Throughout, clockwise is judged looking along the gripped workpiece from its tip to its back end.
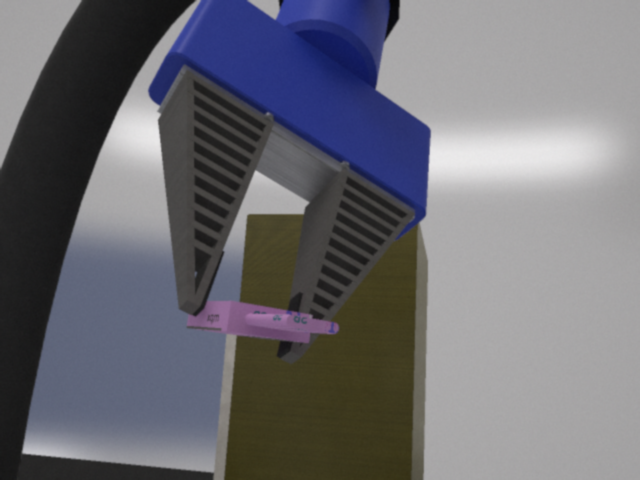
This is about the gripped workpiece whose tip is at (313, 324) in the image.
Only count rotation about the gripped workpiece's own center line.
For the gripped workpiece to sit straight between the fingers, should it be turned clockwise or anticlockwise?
clockwise

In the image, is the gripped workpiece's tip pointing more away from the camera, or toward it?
toward
